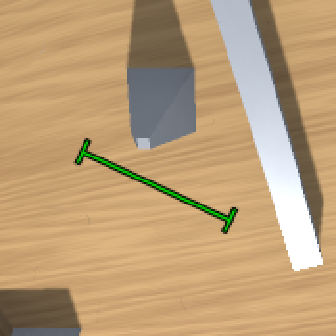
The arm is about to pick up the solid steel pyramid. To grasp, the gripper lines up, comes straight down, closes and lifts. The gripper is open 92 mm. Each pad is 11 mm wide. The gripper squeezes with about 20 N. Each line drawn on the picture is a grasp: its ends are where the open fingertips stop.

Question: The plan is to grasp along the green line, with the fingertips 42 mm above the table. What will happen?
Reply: The fingers miss it, and close on air.
